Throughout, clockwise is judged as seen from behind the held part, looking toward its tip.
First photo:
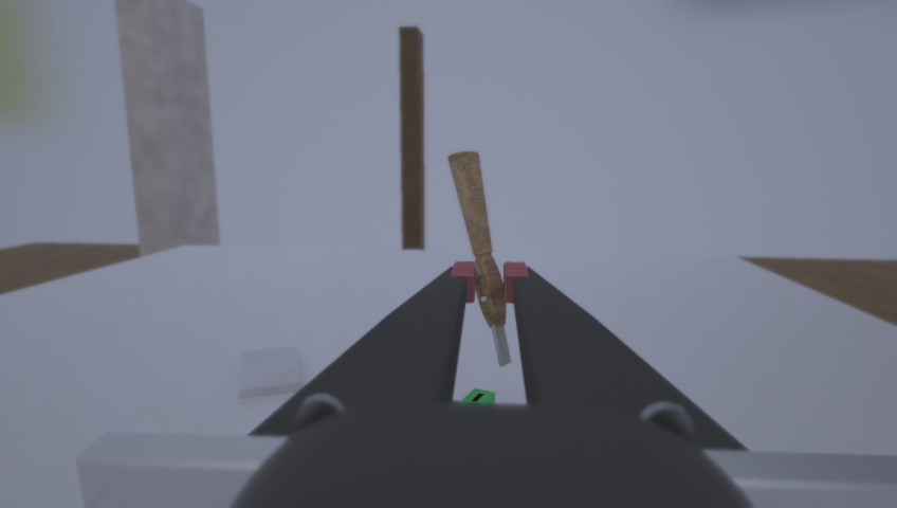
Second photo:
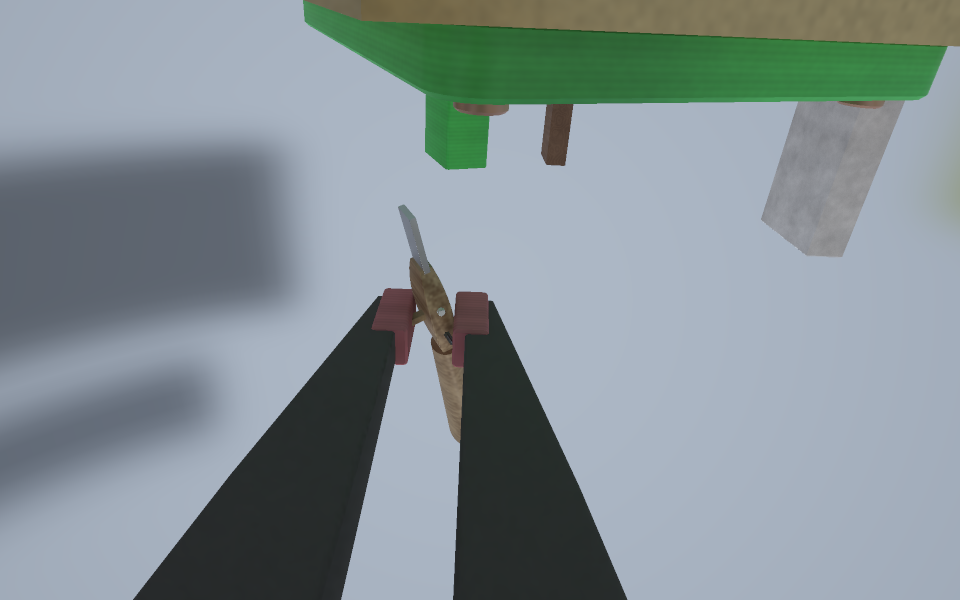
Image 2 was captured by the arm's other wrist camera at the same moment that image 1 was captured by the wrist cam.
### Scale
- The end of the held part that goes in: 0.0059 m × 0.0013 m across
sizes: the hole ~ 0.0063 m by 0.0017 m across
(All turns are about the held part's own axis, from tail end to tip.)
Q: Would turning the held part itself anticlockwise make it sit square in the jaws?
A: yes
